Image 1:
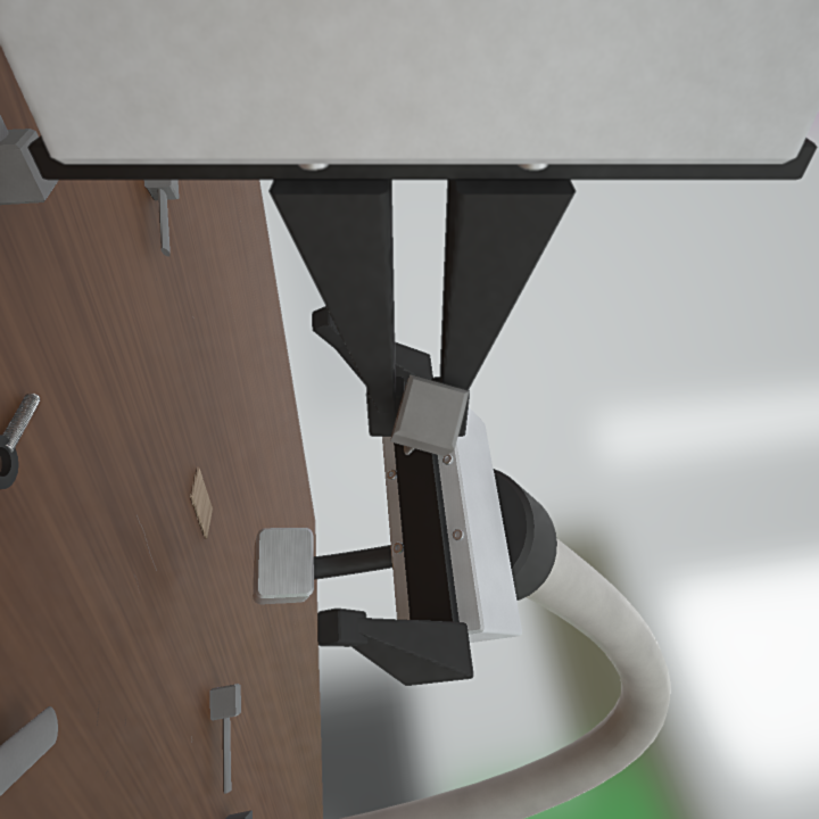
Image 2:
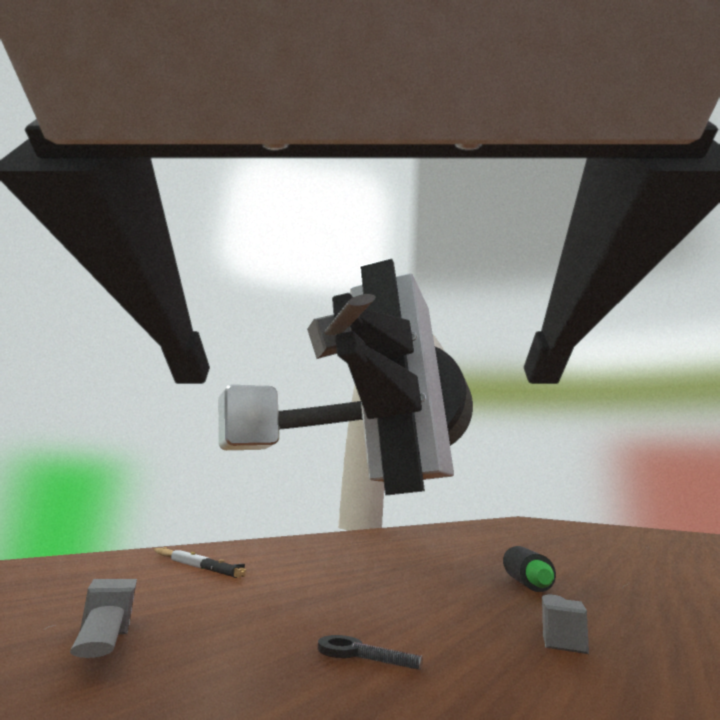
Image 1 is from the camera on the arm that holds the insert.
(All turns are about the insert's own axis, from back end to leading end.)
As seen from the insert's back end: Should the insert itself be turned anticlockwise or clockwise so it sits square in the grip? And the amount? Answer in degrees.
anticlockwise, 15°

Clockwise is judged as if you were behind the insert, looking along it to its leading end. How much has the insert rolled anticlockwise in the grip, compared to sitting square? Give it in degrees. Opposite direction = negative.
-15
